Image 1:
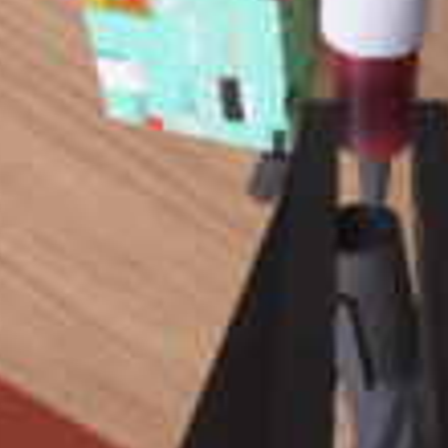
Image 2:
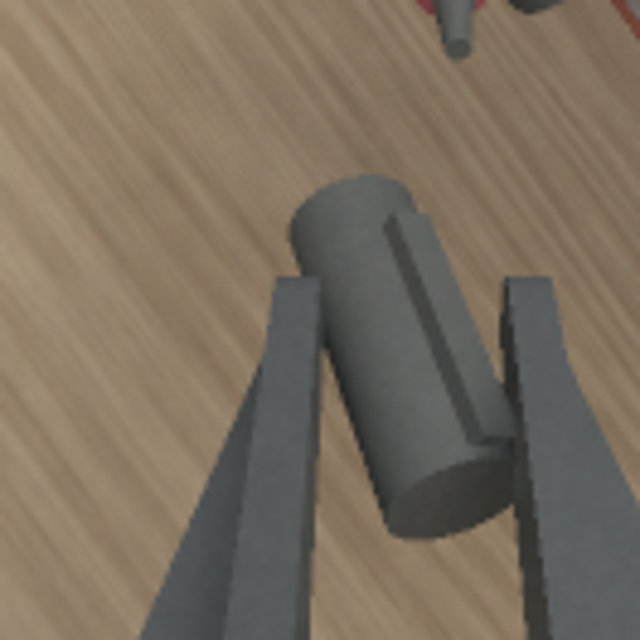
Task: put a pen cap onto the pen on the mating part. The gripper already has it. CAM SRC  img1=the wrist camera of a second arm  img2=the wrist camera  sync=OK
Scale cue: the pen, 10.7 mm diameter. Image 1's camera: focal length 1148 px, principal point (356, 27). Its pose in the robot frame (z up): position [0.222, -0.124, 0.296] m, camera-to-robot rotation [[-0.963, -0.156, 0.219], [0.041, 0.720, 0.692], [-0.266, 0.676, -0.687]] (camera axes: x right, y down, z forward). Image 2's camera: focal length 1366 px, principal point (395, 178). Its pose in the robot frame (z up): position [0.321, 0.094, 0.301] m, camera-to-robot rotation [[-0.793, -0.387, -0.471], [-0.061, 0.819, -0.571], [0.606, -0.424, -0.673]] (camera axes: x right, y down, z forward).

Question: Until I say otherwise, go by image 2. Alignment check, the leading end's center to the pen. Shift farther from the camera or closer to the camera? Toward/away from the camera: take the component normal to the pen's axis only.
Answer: Closer
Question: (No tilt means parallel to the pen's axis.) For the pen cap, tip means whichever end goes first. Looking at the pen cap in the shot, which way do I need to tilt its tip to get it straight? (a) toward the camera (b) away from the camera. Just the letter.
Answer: b
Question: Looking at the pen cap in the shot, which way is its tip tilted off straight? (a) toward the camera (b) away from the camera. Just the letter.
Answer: a
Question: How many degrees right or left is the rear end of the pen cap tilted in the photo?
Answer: 16° right.
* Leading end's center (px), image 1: (354, 226)
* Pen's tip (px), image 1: (373, 196)
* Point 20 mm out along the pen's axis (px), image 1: (372, 301)
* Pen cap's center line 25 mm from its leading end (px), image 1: (383, 359)
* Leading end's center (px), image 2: (350, 218)
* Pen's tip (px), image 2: (458, 49)
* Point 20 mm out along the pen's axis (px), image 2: (470, 182)
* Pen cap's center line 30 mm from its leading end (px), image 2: (441, 458)
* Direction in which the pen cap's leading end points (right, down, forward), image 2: [-0.30, -0.72, 0.62]
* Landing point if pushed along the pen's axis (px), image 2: (348, 91)
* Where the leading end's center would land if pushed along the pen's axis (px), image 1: (354, 127)
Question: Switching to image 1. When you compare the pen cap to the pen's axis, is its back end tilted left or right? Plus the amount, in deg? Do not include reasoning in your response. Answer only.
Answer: Right, 10°
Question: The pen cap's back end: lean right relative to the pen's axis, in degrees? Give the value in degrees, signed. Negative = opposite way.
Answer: 10
